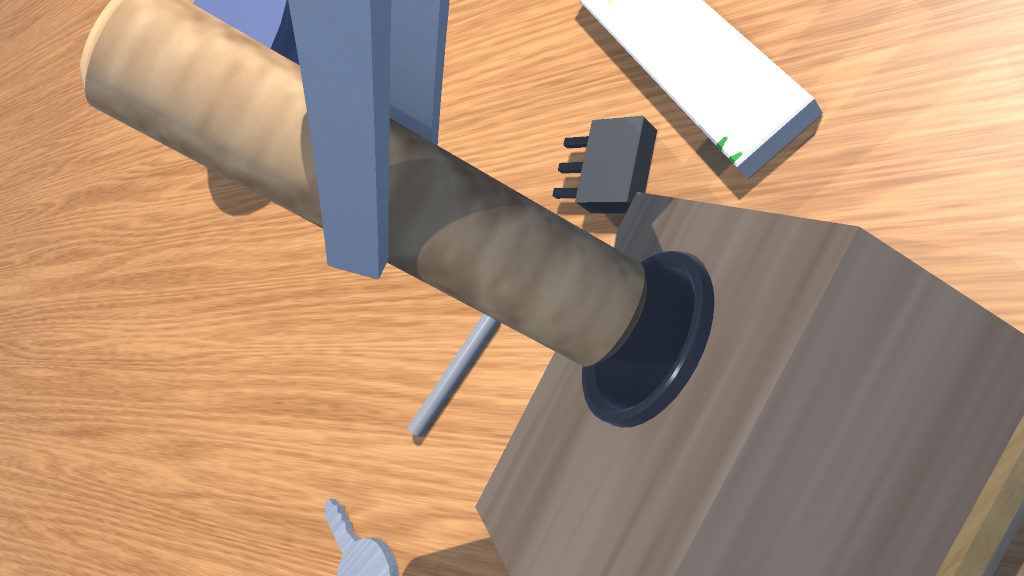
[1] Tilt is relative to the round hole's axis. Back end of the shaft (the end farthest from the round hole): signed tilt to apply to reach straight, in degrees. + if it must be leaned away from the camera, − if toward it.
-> -7.5°
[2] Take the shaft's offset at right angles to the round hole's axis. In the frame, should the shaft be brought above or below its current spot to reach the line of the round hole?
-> Below
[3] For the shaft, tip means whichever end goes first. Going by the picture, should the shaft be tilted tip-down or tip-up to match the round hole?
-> tip-up
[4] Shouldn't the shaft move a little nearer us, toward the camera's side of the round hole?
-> Yes
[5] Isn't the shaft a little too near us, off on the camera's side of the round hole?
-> No
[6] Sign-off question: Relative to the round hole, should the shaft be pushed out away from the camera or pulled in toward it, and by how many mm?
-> In toward the camera, 4 mm
